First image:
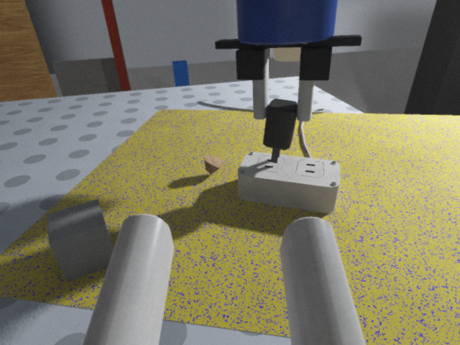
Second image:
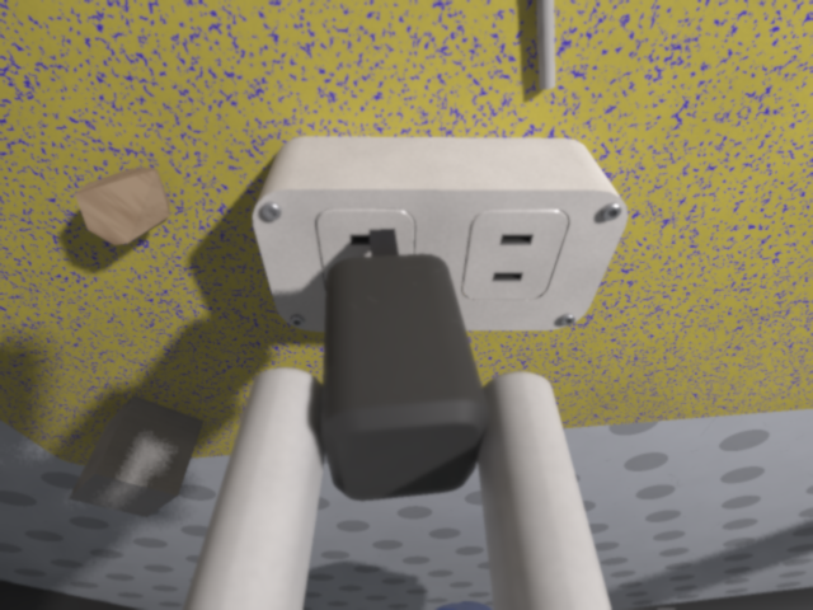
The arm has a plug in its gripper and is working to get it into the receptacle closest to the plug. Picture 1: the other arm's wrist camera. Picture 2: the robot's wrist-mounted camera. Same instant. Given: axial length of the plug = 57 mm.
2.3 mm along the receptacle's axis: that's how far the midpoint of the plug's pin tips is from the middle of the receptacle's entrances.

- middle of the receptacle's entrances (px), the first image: (269, 163)
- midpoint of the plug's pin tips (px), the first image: (274, 159)
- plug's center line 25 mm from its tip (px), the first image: (278, 136)
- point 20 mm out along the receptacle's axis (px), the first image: (270, 144)
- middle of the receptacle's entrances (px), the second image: (367, 259)
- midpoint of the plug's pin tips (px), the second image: (382, 251)
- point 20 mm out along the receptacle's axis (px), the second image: (363, 313)
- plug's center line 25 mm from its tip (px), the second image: (390, 323)
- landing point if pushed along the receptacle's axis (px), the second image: (382, 246)
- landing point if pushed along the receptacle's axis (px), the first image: (274, 161)
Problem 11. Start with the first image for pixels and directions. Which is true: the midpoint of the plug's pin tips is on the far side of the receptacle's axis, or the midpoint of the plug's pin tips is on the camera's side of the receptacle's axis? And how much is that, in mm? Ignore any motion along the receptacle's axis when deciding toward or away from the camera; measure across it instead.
3.7 mm to the far side
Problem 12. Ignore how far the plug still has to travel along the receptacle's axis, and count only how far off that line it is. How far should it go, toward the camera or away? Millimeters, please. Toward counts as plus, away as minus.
+3.7 mm
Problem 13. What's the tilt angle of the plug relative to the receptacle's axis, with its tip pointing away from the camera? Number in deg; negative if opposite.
0.1
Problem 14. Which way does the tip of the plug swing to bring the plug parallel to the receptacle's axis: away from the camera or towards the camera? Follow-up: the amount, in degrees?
0.1 deg towards
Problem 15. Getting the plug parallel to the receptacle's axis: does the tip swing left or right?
right
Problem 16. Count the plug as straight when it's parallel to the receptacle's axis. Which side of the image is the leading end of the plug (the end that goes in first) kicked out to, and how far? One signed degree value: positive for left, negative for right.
5.1°
